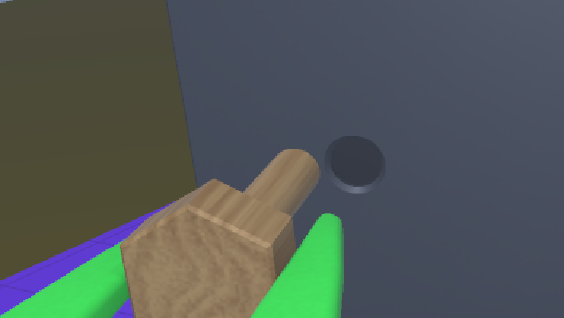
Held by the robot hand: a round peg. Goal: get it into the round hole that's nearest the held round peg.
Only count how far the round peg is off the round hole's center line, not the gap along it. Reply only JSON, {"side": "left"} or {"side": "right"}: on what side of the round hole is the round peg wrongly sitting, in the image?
{"side": "left"}
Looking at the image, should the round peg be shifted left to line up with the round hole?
No
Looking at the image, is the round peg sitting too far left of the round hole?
Yes
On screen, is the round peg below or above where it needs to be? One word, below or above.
above
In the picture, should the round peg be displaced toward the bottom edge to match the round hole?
Yes
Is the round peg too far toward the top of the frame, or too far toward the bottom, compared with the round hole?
Too far toward the top
